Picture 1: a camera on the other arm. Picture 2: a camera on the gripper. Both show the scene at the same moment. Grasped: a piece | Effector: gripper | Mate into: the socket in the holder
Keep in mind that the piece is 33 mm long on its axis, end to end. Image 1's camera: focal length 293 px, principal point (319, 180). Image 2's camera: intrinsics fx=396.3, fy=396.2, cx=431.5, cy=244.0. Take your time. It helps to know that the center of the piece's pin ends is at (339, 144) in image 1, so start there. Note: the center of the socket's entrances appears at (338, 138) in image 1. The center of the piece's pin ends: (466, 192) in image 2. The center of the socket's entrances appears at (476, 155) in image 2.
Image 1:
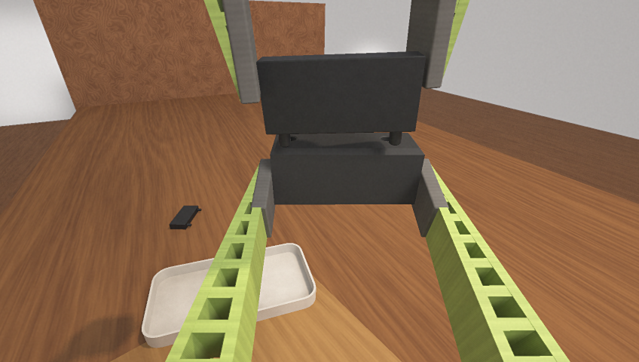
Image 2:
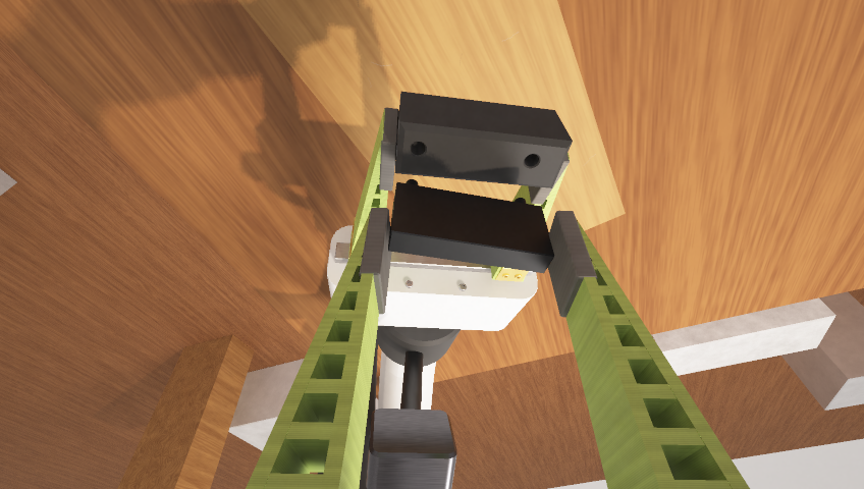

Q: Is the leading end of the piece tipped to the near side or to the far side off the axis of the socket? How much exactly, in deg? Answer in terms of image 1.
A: Far side, 2°

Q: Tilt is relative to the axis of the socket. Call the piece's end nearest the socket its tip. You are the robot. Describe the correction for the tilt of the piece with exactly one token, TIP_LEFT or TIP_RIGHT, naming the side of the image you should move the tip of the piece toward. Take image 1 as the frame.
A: TIP_LEFT

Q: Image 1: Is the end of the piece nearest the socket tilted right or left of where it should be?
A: right

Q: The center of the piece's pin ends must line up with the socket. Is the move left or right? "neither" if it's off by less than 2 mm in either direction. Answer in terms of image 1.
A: neither

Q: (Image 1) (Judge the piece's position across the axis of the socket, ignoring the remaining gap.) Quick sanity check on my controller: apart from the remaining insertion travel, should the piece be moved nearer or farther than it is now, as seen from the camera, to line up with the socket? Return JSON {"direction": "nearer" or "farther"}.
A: {"direction": "farther"}

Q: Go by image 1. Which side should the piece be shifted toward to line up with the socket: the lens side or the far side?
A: the far side

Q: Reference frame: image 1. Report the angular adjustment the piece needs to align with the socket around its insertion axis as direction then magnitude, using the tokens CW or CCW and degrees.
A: CCW 3

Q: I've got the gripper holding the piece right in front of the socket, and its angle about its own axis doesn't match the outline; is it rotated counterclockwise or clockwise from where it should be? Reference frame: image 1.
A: It's rotated 3° clockwise from where it should be.

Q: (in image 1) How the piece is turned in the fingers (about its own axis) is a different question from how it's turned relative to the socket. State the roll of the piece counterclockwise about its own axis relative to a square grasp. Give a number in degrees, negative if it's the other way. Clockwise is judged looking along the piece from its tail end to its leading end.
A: -11

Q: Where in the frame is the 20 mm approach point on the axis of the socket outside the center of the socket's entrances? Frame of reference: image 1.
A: (340, 93)

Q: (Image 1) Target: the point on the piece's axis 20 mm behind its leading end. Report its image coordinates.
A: (339, 95)

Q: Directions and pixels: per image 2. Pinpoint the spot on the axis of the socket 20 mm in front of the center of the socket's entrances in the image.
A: (483, 186)

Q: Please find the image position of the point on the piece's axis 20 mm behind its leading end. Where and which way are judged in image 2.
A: (469, 226)

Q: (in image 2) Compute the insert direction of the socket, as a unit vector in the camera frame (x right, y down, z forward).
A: [-0.04, -0.70, 0.71]

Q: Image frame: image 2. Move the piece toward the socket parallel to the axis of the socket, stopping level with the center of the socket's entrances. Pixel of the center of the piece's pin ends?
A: (465, 187)

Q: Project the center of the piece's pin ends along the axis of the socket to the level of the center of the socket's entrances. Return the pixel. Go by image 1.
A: (339, 152)
